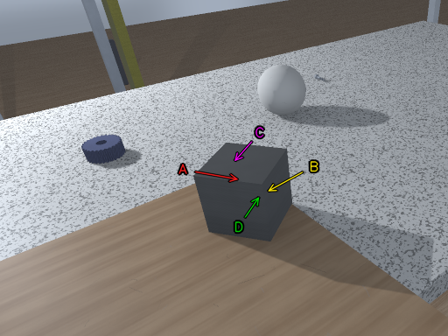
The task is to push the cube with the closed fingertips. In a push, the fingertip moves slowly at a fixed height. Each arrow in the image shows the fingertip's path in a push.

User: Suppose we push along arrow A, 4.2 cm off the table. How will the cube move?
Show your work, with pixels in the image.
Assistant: The push goes from (195, 171) to (237, 179).
In the image, it goes mostly right.
The center of mass is at (247, 190). Projected to the push's height, it's at (245, 180).
The push's line passes through the center of mass.
Pushing right, through the center of mass, slides it with almost no turn.
Answer: It slides along with almost no turn.
